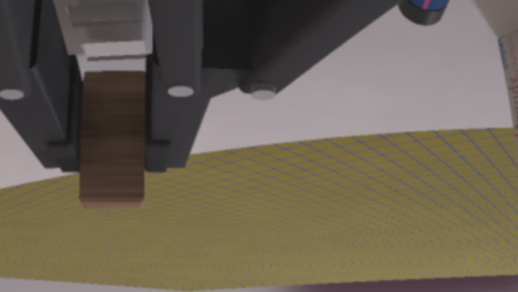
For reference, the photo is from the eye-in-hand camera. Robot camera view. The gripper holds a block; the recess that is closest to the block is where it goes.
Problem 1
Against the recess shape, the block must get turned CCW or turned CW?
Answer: CCW
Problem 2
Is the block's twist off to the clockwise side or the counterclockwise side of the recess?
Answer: clockwise
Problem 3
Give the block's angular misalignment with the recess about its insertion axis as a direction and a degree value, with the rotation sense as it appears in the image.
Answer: clockwise 5 deg
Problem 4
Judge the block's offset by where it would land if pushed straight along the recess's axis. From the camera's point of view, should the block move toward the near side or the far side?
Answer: Toward the near side.
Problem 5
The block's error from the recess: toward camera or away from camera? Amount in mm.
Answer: Away from camera, 2.6 mm.
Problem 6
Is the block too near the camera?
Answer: No
